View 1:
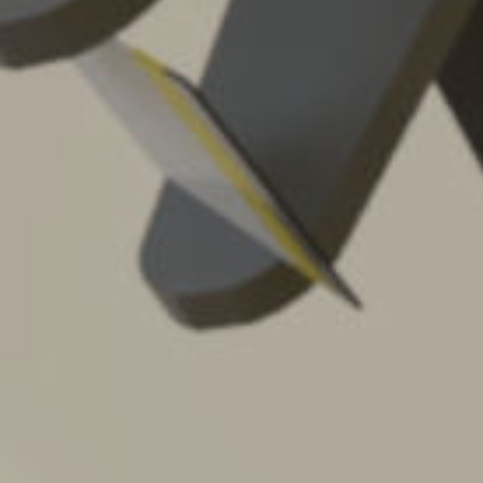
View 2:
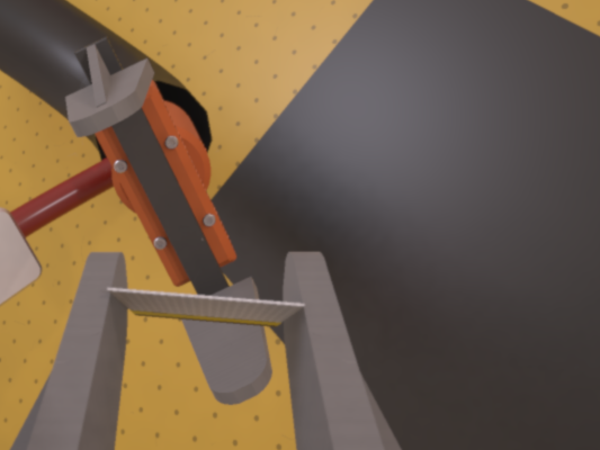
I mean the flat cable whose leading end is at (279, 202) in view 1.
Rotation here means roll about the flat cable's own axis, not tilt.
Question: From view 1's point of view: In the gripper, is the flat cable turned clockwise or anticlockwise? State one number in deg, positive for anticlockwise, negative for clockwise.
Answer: 5
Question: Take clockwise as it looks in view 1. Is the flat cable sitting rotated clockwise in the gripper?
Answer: no
